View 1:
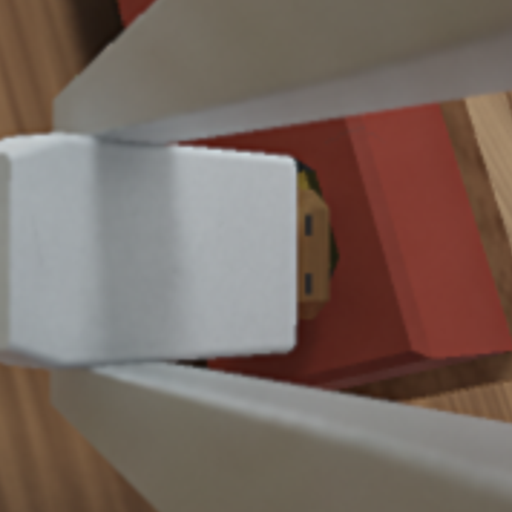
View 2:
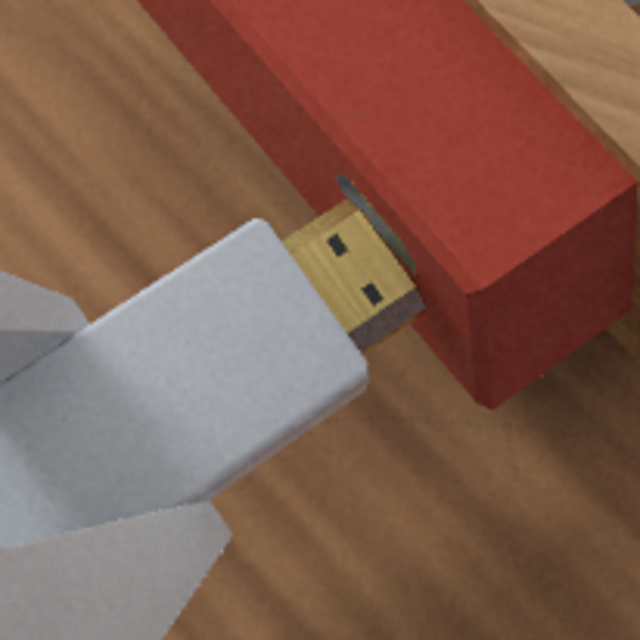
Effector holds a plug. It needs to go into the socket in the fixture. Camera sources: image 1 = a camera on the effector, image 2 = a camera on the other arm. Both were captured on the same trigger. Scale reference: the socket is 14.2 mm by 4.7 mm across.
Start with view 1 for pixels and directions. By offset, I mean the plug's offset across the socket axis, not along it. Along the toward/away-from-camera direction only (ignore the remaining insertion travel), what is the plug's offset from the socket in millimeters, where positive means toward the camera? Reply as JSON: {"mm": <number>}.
{"mm": 1.2}
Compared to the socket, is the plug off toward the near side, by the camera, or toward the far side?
Toward the near side, 1.2 mm.
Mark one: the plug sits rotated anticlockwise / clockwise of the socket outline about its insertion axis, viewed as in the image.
clockwise
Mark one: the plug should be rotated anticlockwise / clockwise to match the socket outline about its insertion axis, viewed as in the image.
anticlockwise
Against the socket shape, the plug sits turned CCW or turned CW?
CW
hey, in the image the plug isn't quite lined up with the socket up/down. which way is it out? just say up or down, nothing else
down
